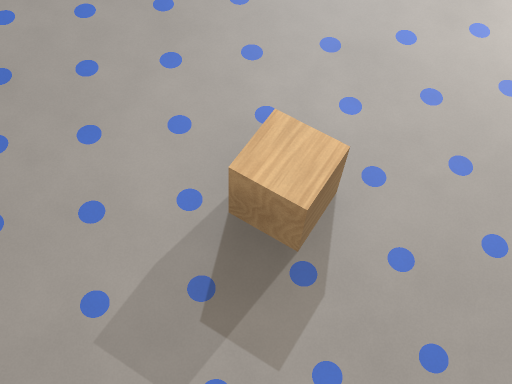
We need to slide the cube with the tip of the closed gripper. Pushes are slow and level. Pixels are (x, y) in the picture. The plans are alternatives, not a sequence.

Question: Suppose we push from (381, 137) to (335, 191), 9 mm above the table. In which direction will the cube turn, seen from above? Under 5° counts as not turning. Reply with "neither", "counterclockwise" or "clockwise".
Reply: clockwise

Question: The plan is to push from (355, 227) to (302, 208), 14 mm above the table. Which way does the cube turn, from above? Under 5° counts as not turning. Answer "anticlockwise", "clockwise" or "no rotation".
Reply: clockwise

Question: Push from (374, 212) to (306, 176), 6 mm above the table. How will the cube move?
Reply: It slides, and turns counterclockwise by about 50° (seen from above).
